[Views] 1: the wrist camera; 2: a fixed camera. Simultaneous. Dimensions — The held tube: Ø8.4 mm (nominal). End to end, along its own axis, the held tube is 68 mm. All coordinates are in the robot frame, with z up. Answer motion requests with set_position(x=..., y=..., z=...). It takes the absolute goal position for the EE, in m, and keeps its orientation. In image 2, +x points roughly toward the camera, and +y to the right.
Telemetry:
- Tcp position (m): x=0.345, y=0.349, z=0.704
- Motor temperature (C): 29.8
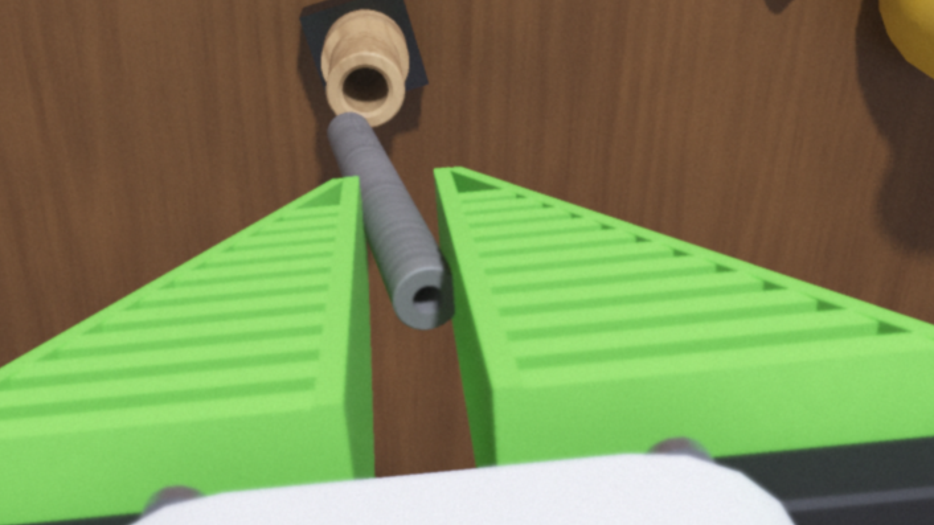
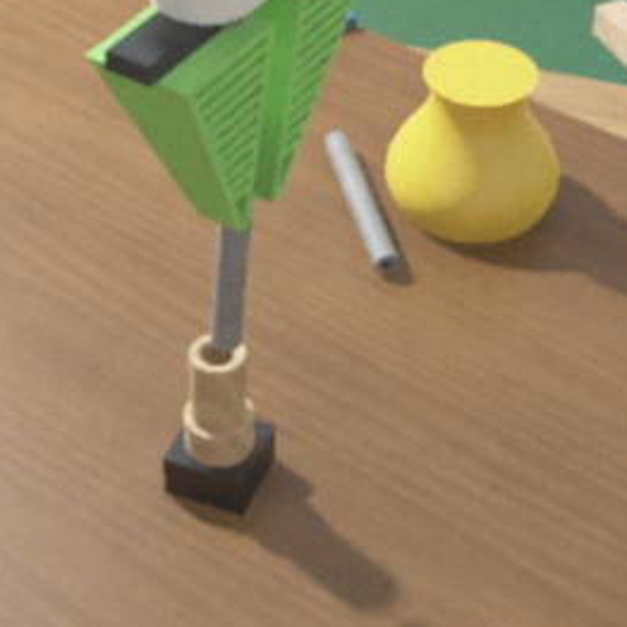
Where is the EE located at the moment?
x=0.345, y=0.349, z=0.704
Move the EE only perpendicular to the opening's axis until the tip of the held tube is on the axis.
set_position(x=0.339, y=0.346, z=0.704)
